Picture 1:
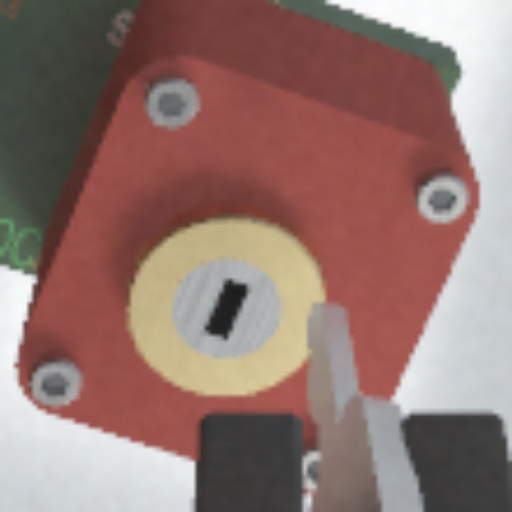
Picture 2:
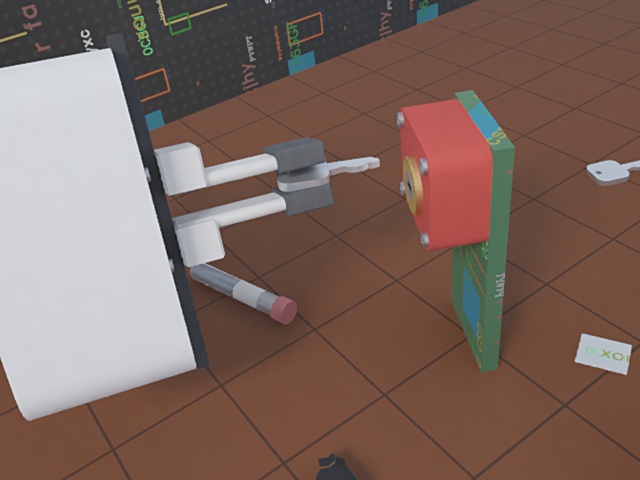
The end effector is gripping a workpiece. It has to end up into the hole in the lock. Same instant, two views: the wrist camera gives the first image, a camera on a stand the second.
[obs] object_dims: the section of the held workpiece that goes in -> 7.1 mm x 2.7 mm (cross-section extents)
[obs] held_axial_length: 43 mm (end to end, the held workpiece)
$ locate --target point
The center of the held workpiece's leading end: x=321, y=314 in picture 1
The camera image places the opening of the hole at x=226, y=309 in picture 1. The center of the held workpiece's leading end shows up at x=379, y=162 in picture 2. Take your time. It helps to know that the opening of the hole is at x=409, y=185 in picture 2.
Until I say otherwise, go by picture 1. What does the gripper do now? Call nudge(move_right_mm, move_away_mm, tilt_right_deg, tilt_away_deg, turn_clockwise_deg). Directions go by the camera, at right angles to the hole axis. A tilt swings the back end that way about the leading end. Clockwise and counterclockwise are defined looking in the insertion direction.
nudge(-10.7, 6.0, -1, 0, 5)
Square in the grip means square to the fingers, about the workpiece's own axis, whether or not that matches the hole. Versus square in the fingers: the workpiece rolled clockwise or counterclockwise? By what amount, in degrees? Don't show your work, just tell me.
Clockwise, 17 degrees
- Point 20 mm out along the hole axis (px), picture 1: x=226, y=437
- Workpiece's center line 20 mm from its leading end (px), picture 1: x=340, y=457
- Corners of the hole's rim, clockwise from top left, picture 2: x=407, y=177, x=411, y=187, x=411, y=193, x=407, y=184
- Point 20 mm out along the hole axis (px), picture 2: x=361, y=193
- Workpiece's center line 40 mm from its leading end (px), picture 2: x=283, y=176
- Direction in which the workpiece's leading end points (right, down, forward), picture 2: [0.99, -0.15, 0.04]
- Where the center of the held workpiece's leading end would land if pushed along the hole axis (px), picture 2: x=403, y=158
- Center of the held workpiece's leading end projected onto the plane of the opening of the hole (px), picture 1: x=314, y=257
